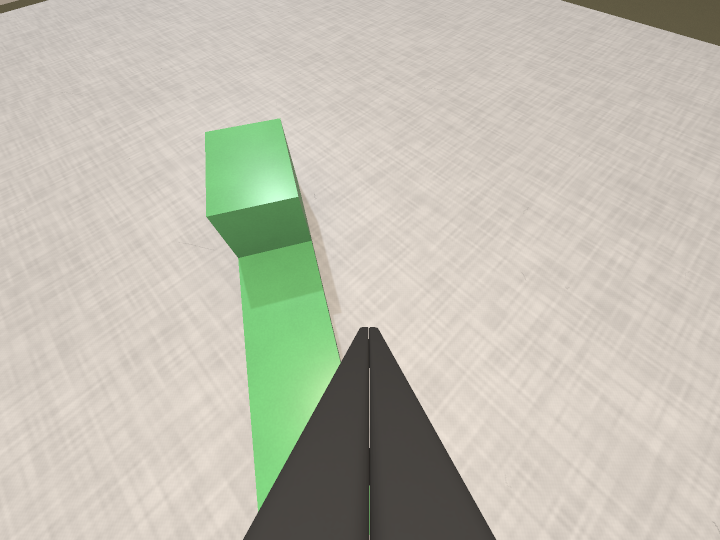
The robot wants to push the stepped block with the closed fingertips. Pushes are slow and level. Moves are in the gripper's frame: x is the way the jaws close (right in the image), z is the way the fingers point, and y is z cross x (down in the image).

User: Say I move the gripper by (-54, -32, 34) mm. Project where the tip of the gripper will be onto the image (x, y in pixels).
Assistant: (258, 234)

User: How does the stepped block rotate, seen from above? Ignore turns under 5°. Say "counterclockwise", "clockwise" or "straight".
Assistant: straight
